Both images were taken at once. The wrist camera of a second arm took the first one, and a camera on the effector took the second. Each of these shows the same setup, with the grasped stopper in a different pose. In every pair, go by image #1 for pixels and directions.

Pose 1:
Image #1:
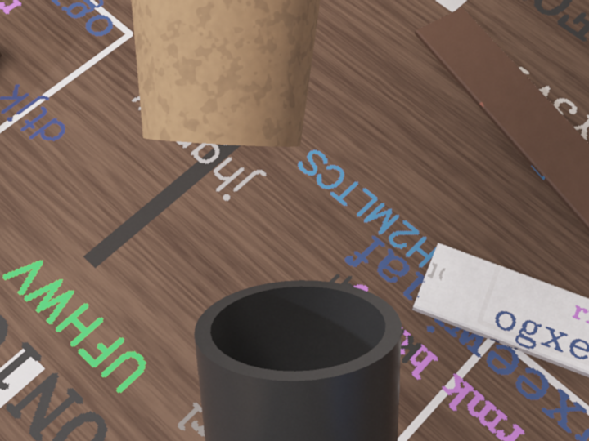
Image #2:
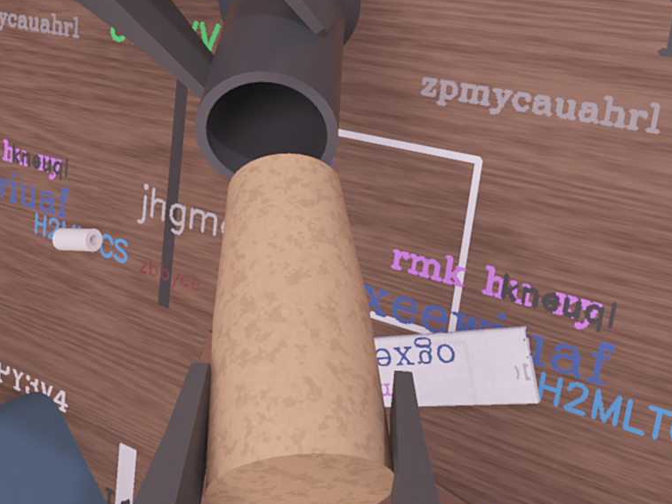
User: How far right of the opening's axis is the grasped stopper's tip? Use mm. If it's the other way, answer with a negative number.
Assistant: -7
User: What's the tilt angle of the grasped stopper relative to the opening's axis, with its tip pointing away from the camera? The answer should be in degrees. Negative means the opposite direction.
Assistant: -14
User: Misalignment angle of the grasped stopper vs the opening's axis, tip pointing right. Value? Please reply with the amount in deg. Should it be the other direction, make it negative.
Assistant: -5
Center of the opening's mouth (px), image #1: (298, 324)
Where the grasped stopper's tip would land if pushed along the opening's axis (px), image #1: (236, 326)
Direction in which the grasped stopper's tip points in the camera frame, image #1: [-0.06, 0.98, 0.21]
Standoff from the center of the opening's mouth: 22 mm

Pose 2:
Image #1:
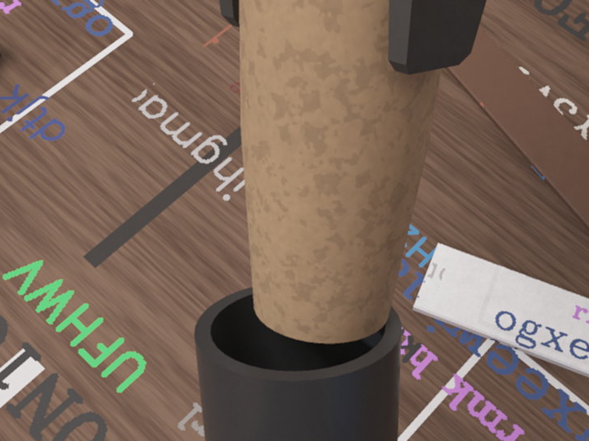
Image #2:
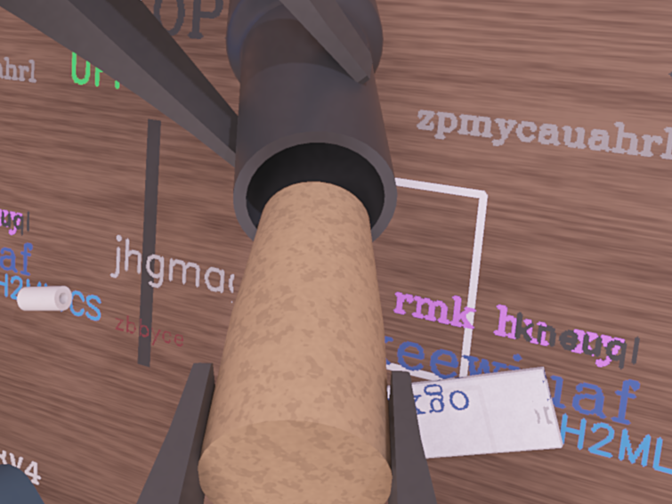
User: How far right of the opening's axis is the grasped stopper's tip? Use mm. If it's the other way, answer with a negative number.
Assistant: 3
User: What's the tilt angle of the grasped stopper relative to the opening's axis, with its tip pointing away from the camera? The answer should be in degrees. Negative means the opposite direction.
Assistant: 3
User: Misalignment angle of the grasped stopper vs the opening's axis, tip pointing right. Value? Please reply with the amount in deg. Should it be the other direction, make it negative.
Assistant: -5
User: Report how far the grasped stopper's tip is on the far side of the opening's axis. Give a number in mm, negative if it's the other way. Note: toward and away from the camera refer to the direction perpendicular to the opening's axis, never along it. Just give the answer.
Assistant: 3
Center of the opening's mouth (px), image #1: (298, 324)
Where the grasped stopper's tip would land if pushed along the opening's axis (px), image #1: (321, 313)
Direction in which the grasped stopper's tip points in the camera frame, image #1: [-0.07, 0.87, 0.48]
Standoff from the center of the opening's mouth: 1 mm

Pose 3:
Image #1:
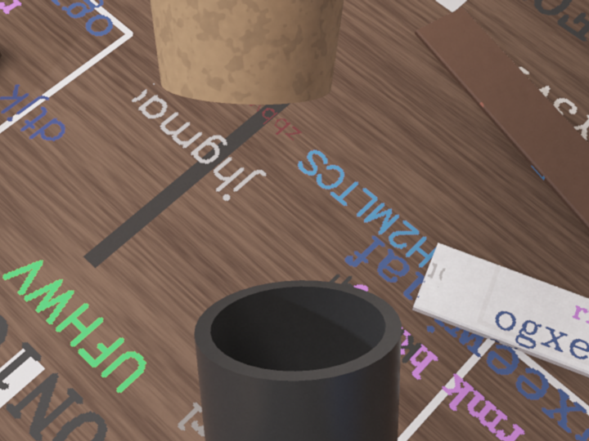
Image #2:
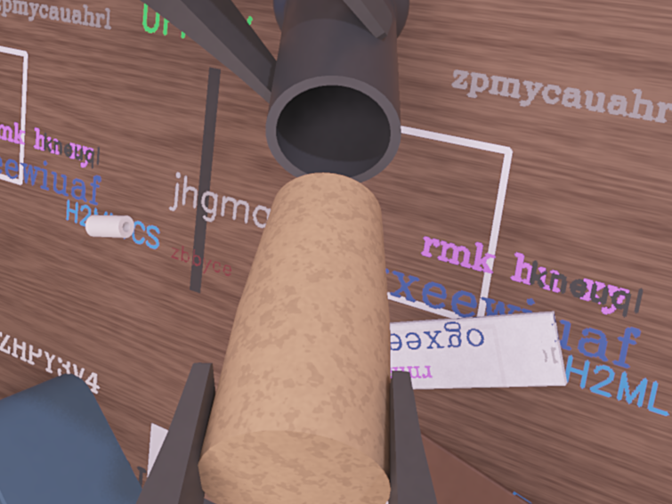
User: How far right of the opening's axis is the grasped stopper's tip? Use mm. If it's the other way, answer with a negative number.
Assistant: -4
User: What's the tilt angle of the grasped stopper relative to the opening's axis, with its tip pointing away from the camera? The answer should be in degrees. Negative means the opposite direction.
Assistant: 0
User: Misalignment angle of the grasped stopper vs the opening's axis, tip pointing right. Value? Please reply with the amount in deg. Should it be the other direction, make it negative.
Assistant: -4
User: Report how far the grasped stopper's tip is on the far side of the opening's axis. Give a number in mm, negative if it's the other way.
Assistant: -4
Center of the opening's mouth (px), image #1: (298, 324)
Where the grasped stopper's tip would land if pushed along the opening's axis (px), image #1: (262, 342)
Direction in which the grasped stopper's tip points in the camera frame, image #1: [-0.05, 0.90, 0.44]
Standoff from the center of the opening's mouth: 29 mm

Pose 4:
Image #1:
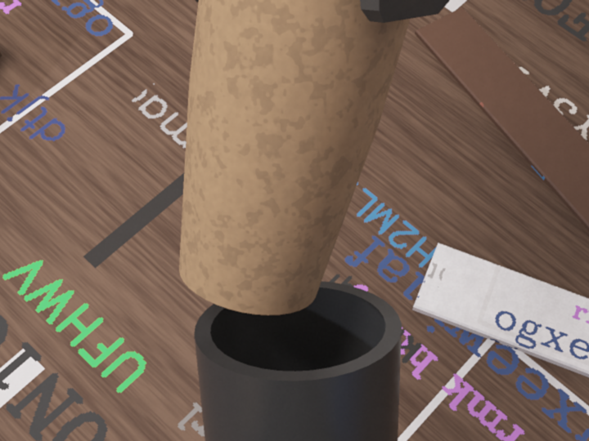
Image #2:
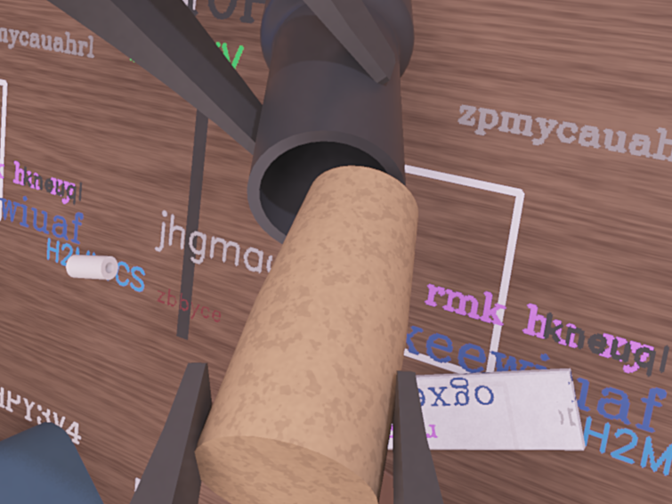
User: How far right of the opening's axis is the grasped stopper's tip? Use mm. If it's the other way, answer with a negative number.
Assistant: -6
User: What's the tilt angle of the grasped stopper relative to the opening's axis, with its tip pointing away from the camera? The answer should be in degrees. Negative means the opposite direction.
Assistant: 3
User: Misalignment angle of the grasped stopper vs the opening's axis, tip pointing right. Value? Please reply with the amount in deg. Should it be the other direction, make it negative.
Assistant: -14
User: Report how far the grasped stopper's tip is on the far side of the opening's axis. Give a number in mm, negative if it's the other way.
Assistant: 3
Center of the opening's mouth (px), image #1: (298, 324)
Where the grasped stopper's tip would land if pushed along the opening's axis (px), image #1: (251, 317)
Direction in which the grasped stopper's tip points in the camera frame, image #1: [-0.23, 0.86, 0.46]
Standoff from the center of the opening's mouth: 5 mm

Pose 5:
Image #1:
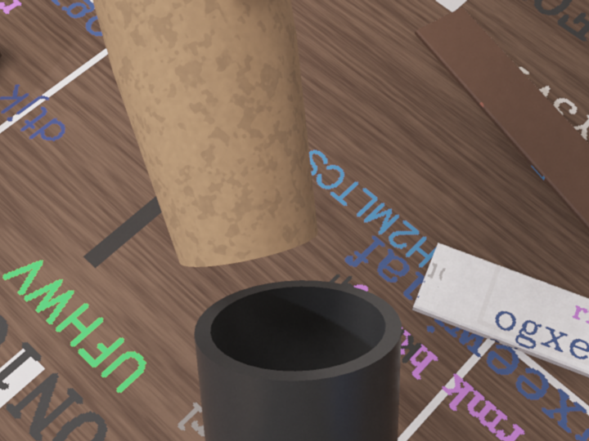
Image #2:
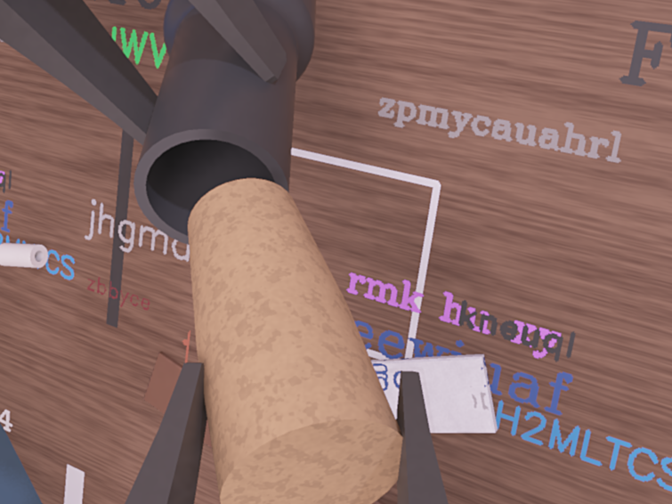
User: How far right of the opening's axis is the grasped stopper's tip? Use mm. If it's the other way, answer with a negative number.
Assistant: -5
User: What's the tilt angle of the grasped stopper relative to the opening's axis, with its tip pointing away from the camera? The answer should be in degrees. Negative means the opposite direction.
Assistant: -12
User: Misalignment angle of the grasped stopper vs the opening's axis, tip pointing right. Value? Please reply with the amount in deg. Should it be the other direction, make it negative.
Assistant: 9
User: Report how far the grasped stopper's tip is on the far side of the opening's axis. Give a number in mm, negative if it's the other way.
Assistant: 3
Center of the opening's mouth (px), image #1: (298, 324)
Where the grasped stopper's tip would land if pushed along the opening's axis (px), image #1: (253, 315)
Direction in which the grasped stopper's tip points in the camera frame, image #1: [0.19, 0.95, 0.25]
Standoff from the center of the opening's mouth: 9 mm

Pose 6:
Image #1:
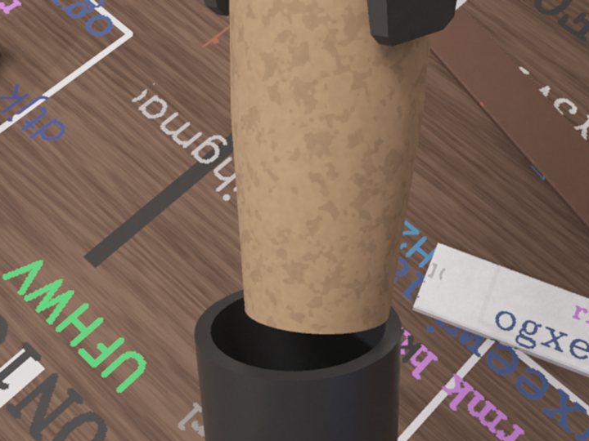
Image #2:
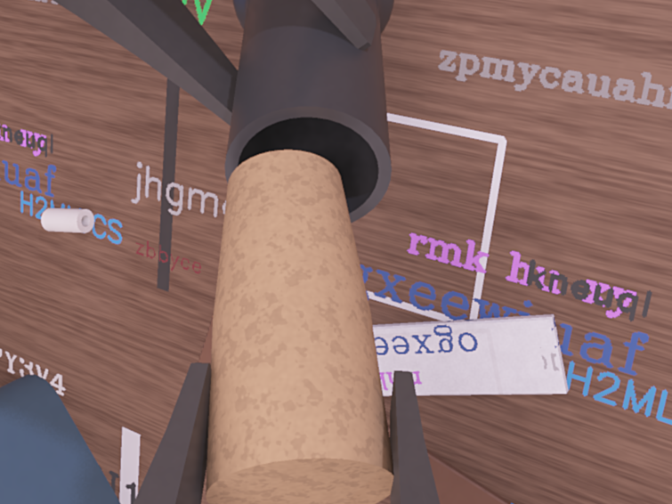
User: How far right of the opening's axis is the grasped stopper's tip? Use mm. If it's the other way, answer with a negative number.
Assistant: 2
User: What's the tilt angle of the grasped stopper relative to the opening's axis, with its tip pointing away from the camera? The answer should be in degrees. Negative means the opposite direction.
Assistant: -10
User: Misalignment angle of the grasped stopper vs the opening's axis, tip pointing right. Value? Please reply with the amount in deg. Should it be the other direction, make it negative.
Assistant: -4
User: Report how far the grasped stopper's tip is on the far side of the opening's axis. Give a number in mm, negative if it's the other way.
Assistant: -2
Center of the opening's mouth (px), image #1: (298, 324)
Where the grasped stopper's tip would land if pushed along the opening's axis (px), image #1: (317, 334)
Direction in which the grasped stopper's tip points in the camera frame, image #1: [-0.05, 0.96, 0.27]
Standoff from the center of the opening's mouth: 3 mm
